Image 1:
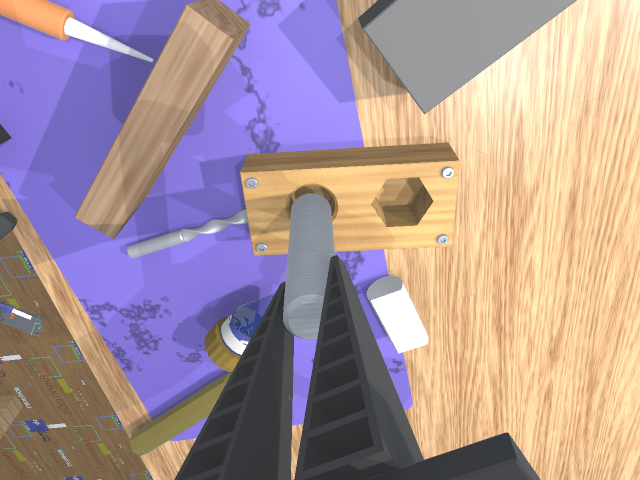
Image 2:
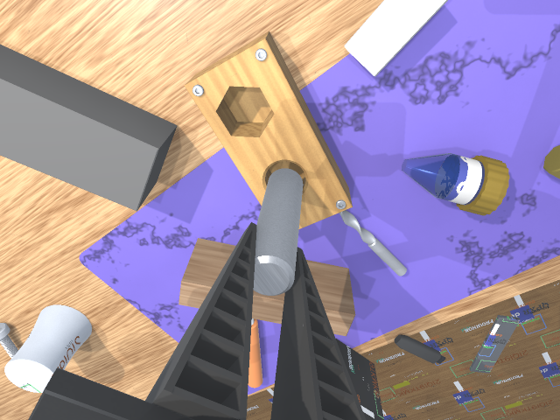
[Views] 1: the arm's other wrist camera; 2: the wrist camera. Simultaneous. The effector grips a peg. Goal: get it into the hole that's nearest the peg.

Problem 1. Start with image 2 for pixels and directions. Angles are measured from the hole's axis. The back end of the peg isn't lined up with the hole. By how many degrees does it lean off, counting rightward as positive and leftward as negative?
-2°
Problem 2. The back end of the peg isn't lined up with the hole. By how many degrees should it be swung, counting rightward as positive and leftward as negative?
+2°
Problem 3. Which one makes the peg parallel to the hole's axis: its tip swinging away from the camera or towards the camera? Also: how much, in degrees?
1 degree towards
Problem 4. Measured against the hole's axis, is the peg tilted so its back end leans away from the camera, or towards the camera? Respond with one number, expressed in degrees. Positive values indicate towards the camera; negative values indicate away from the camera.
+1
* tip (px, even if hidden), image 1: (311, 209)
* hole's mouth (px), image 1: (311, 207)
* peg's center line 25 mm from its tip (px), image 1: (311, 233)
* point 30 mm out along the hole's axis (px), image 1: (309, 237)
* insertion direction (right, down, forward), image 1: [0.02, -0.52, 0.86]
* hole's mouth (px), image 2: (285, 180)
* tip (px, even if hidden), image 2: (285, 182)
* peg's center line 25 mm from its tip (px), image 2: (282, 203)
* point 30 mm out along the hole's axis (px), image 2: (282, 206)
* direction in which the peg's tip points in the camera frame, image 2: [0.09, -0.49, 0.87]
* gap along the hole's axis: 2.2 mm
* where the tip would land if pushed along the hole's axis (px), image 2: (285, 181)
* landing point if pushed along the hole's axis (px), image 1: (311, 207)
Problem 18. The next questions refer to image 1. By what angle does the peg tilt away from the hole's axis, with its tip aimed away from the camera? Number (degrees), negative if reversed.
+2
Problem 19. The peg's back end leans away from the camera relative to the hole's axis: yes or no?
no
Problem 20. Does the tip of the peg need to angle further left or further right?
Further right
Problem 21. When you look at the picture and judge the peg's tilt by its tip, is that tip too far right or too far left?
The tip is too far left.
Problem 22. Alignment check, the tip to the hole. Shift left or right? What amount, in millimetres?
0.3 mm right
